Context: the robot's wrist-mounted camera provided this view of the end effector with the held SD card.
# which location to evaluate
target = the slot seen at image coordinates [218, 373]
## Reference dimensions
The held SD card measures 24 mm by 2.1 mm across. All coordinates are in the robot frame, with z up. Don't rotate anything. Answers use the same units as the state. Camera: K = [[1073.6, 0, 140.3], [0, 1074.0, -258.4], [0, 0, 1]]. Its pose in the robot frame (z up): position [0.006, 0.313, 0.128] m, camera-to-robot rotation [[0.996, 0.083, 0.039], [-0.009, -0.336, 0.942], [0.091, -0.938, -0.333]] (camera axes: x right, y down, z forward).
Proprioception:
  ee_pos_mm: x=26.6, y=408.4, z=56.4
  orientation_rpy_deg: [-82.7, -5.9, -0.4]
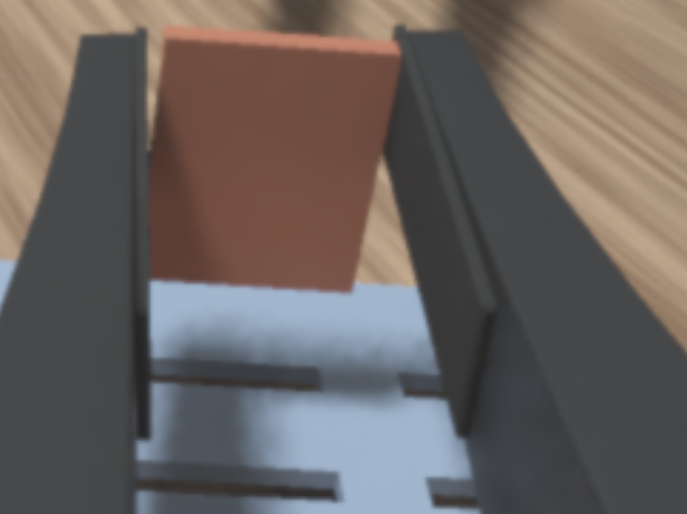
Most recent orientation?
[-82.7, -5.9, -0.4]
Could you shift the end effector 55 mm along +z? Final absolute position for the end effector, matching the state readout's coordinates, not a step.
x=26.6, y=408.4, z=111.4
